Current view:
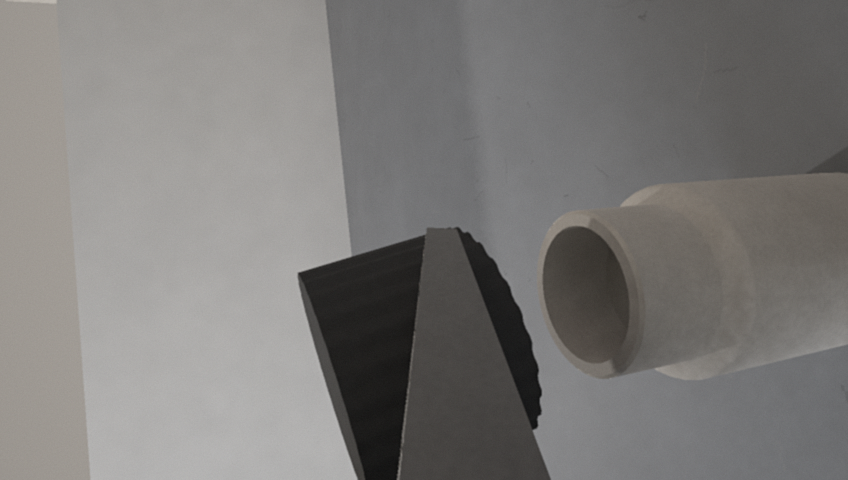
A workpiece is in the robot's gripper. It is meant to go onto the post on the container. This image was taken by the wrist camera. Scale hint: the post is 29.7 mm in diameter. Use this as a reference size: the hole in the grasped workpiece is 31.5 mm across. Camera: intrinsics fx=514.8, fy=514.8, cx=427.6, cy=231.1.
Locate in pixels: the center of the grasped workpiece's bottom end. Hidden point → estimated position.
(480,329)
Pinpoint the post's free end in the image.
(580,294)
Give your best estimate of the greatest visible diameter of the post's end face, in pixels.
165 px
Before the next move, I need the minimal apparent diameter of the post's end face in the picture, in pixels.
98 px
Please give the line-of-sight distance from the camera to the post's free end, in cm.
9.6 cm
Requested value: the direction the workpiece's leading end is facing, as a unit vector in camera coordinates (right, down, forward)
[0.91, -0.27, 0.30]
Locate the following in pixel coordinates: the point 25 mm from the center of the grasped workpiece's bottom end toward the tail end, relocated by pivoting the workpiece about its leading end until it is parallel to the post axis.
(337,353)
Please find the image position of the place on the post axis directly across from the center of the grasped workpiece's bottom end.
(490,307)
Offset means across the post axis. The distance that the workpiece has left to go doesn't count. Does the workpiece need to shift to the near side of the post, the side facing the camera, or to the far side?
near
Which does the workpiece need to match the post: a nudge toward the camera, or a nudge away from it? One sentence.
It needs a nudge toward the camera.
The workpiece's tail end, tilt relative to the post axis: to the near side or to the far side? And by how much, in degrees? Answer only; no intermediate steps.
Far side, 4 deg
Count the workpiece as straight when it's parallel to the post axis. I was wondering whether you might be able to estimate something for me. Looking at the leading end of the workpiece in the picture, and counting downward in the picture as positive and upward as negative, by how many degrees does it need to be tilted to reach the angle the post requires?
+10°
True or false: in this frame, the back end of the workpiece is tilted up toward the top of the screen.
False
